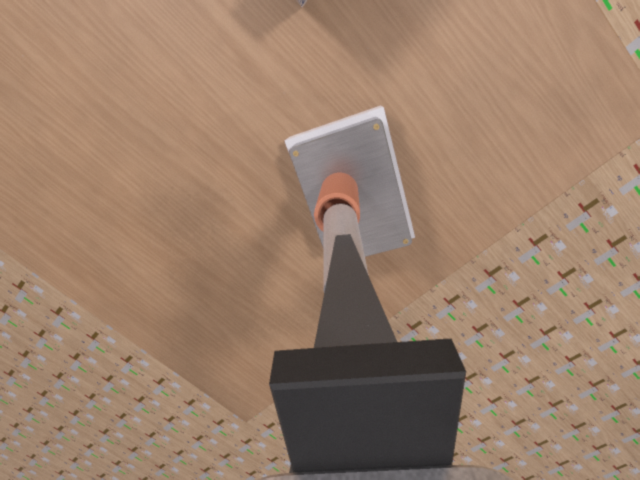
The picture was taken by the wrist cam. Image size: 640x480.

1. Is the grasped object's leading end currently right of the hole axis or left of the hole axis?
Right
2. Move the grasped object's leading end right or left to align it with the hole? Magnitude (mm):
2.3 mm left
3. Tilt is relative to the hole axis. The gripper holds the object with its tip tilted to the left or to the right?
The tip is tilted to the left.
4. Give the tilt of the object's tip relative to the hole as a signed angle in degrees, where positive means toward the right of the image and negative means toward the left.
-4°
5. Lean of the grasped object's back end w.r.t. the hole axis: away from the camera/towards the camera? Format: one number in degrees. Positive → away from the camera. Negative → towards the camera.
5
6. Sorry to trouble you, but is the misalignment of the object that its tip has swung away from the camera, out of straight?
No
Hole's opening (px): [337, 215]
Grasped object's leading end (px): [340, 219]
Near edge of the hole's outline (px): [338, 199]
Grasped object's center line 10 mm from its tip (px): [340, 226]
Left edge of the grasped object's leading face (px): [323, 218]
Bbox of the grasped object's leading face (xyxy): [323, 204, 356, 234]
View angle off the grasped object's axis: 26 degrees
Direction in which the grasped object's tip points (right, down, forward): [0.01, -0.49, 0.87]
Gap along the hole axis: 8.3 mm
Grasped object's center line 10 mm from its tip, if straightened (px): [339, 225]
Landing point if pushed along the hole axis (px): [340, 215]
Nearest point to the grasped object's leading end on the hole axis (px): [336, 219]
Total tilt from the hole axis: 7 degrees
